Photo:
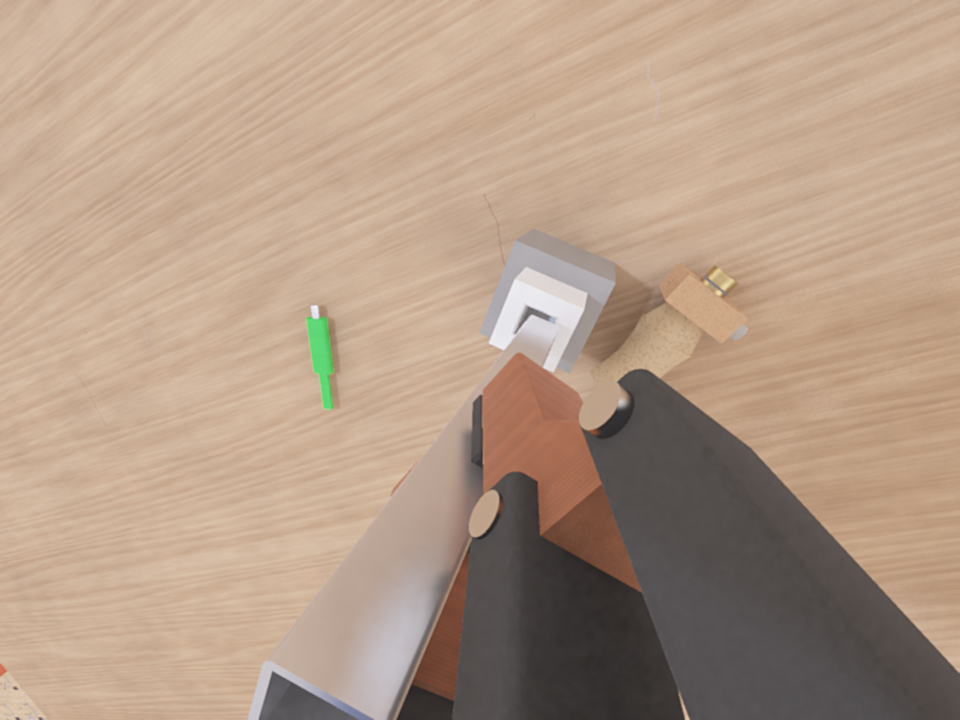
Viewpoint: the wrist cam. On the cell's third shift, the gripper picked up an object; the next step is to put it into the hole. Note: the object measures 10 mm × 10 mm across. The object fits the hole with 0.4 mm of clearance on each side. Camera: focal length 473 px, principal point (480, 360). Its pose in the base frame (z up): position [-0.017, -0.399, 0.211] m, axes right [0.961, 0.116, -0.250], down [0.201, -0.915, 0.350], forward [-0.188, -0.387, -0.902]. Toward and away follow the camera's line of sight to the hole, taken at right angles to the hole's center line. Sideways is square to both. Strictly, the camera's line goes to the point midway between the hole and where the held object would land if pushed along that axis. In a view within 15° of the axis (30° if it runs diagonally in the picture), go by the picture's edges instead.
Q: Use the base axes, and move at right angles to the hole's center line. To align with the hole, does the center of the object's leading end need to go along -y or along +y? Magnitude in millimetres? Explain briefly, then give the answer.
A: Move right ≈ -2.4 mm, along [0.97, -0.26, 0.00]
Move farther from the camera ≈ 0.1 mm, along [-0.26, -0.97, 0.00]
y: -2.4 × -0.26 + 0.1 × -0.97 = 0.5 mm
=> +y, 0.5 mm

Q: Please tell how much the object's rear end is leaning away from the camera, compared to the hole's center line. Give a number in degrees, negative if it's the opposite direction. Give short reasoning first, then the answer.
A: Leading end at (539, 334)
50 mm back along its center line: (508, 388)
If it were straight, that would be at (507, 404)
The difference has a component of 13.8 px closer to the camera
At about 4.08 px/mm, that's 13.8 / 4.08 = 3.4 mm
Its rear end leans asin(3.4 / 50) = 4° that way, so its leading end points farther from the camera
=> -4

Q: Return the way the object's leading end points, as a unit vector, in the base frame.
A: [0.01, -0.07, -1.00]

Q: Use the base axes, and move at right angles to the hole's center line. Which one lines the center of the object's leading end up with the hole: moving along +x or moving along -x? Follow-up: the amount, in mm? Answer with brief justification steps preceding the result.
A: Move right ≈ -2.4 mm, along [0.97, -0.26, 0.00]
Move farther from the camera ≈ 0.1 mm, along [-0.26, -0.97, 0.00]
x: -2.4 × 0.97 + 0.1 × -0.26 = -2.4 mm
=> -x, 2.4 mm

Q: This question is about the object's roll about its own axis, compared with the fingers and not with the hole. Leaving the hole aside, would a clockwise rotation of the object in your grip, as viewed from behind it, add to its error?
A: No

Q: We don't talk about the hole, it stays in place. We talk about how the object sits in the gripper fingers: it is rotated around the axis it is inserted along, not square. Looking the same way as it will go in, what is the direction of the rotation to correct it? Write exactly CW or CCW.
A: CW

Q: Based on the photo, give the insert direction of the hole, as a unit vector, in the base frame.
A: [0.00, 0.00, -1.00]
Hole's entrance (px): (534, 326)
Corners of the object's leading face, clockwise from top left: (530, 314), (560, 326), (547, 355), (518, 342)
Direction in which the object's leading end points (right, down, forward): [0.25, -0.28, 0.93]
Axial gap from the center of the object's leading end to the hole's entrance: 5.3 mm
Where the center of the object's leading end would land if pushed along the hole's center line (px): (541, 329)
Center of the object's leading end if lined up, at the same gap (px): (532, 331)
